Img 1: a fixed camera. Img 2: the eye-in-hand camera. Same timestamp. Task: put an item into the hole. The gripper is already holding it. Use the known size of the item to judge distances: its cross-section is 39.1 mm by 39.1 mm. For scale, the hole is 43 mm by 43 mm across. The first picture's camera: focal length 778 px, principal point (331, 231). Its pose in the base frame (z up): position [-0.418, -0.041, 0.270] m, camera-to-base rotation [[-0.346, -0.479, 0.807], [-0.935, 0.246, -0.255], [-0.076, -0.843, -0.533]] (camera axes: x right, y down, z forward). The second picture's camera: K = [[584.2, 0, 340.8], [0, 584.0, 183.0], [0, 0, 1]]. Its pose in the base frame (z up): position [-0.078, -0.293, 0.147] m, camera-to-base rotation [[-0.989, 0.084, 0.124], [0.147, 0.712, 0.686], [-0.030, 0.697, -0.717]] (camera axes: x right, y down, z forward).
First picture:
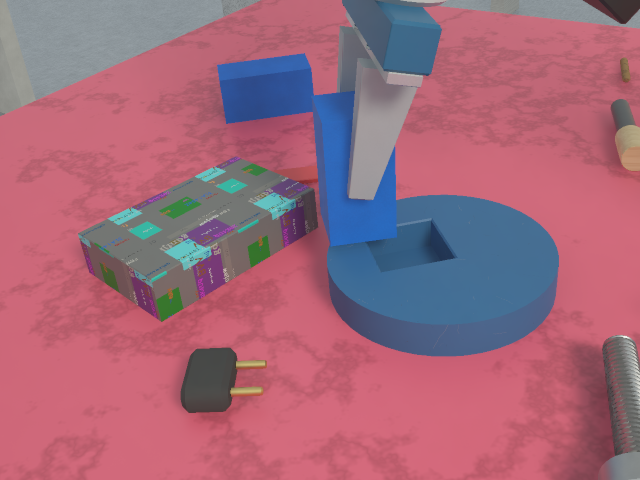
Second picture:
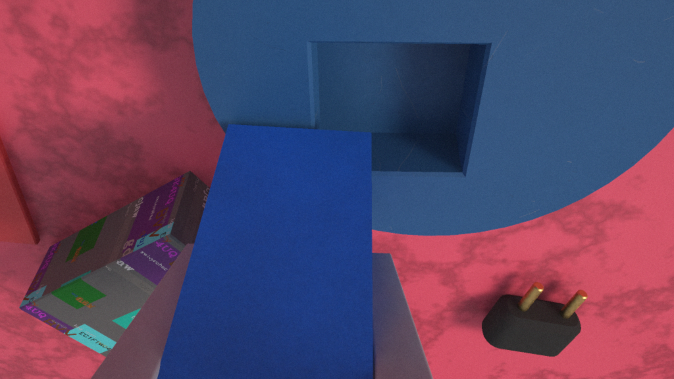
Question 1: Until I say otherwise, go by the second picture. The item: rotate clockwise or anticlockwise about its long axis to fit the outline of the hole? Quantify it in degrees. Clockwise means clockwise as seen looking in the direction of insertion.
Anticlockwise, 3°
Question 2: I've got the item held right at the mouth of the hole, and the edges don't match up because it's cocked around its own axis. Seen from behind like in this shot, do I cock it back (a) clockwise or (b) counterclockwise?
b
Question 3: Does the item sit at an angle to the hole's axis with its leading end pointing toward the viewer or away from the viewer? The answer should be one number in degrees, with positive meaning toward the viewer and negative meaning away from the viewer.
-1
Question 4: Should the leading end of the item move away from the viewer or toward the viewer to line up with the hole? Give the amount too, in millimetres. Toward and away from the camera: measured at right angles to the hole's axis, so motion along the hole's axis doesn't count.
Toward, 23.7 mm
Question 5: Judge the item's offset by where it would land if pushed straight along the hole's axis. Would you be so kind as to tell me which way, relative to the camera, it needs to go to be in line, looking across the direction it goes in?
Toward the camera
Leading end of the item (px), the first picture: (357, 224)
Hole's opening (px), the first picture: (407, 243)
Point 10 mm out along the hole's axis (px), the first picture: (406, 229)
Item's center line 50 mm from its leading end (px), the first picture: (353, 149)
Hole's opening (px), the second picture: (393, 115)
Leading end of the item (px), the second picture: (300, 180)
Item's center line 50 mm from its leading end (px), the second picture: (281, 326)
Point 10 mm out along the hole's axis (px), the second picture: (395, 139)
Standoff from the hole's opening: 2.1 mm
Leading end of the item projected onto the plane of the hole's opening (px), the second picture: (300, 175)
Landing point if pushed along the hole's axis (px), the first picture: (357, 227)
